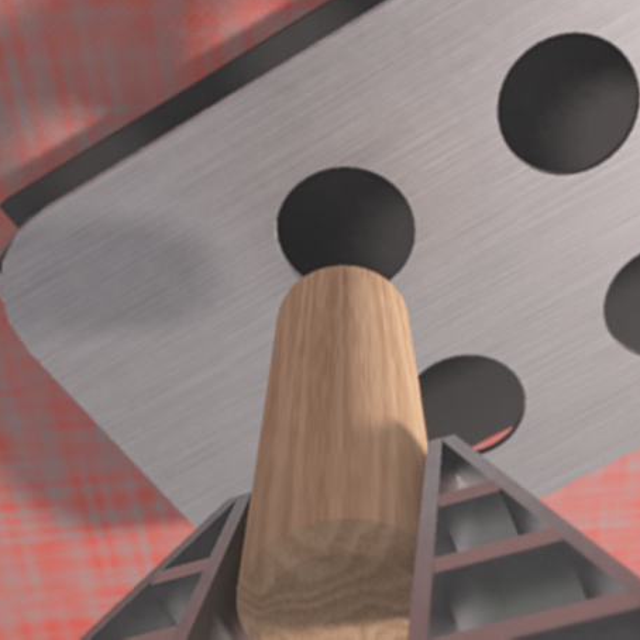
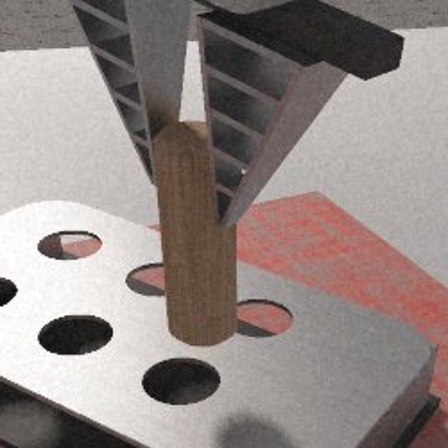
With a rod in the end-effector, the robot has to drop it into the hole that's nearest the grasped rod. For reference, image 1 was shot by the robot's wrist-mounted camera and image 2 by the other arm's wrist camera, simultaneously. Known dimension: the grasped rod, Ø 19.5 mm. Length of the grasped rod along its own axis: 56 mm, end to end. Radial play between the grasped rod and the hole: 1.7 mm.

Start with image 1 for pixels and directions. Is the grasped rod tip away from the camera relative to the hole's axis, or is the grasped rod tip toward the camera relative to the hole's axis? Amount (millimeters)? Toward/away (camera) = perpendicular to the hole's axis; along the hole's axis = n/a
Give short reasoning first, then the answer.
Image 1: tip at x=343, y=318, hole at x=346, y=233
Image 2: tip at x=203, y=331, hole at x=181, y=380
Let g be the gap along the axis, d the offset away from image 1's camera, and s the offset to the right in image 1
s ≈ -0.5 mm
In image 1 it looks 12.9 mm out along the axis: 0.39 g + 0.92 d = 12.9
In image 2 it looks 13.6 mm out along the axis: 0.79 g + 0.19 d + 0.58 s = 13.6
Solving: g = 15.8 mm, d = 7.3 mm
So: away, 7.3 mm
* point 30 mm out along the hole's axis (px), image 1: x=346, y=322
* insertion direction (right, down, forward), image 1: [-0.09, -0.42, 0.90]
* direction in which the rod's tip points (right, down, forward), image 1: [-0.09, -0.42, 0.90]
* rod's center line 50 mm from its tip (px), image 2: x=195, y=157
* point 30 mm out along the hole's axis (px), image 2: x=174, y=291
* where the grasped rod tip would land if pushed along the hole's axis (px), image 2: x=205, y=375
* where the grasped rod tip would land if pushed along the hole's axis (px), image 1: x=343, y=273
